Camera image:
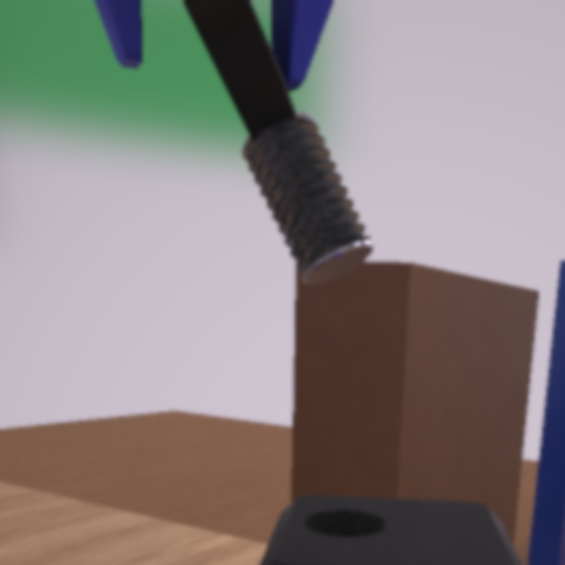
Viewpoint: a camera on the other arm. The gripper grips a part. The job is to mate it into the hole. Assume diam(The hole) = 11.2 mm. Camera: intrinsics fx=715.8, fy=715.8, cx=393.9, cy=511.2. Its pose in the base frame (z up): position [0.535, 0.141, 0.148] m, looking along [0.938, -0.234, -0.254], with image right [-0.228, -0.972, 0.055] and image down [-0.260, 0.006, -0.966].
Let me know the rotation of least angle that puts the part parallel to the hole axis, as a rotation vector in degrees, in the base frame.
[25, -18, 2]

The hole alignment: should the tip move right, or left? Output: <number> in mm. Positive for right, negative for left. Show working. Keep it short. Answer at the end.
Tip at (339, 266), hole at (345, 522)
Gap along the axis ≈ 32.9 mm
Pushed straight in, it lands at (333, 519)
Its miss has a component of 12.4 px left
Scale that way ≈ 7.36 px/mm
Offset = 12.4 / 7.36 = 1.7 mm
Answer: 1.7

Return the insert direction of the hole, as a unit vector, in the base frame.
[0.06, -0.02, -1.00]

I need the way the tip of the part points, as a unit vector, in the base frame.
[-0.25, -0.44, -0.86]

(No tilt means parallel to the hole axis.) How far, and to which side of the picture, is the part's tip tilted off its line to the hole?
28° to the right

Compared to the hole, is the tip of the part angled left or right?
Right.

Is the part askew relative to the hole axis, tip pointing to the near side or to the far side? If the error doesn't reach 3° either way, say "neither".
near side

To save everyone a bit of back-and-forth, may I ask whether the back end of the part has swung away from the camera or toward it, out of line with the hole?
Away

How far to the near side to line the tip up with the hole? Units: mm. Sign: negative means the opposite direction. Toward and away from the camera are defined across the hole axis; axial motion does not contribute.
1.4

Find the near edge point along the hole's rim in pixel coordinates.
(345, 537)

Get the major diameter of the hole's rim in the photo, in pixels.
82

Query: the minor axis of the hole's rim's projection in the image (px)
27

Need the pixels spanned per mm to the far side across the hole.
2.4

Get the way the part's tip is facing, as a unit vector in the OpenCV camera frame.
[0.43, 0.90, 0.09]

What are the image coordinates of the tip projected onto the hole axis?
(353, 266)
